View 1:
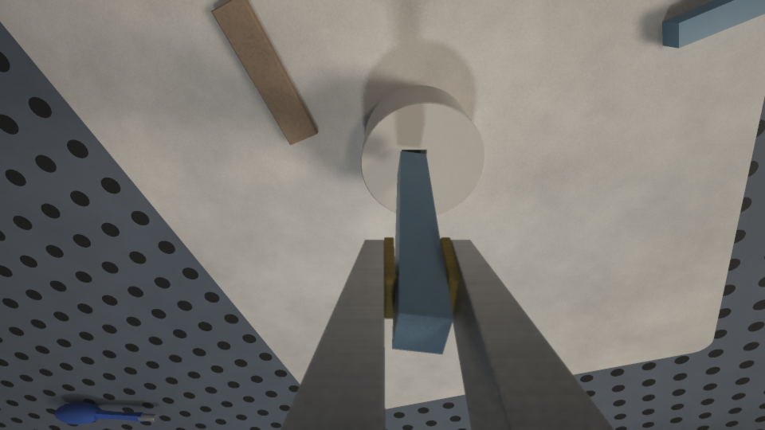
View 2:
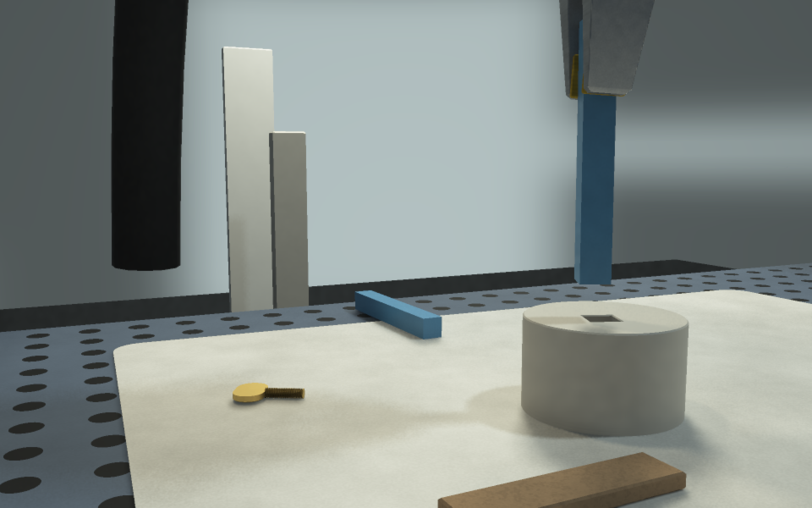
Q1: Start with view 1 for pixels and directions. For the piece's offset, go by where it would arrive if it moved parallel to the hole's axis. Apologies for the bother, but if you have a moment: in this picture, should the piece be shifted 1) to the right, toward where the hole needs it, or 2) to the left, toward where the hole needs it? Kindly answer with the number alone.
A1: 1

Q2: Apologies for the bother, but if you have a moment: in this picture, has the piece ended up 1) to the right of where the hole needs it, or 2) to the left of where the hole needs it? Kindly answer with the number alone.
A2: 2

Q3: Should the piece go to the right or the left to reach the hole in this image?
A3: The right

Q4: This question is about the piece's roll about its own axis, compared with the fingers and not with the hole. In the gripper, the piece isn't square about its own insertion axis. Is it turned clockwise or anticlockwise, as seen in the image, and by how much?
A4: clockwise, 6.0°

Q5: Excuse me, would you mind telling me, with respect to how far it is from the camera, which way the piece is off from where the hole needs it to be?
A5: Too near the camera

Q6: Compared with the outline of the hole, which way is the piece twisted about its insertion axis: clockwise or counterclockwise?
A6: It's twisted clockwise.

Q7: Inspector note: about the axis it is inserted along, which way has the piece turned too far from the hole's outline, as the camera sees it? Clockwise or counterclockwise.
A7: clockwise

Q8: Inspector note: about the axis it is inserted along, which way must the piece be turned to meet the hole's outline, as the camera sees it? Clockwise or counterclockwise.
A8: counterclockwise

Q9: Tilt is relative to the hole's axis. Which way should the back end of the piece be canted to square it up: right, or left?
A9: It should be canted right.

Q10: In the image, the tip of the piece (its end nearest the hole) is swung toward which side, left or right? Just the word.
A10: right
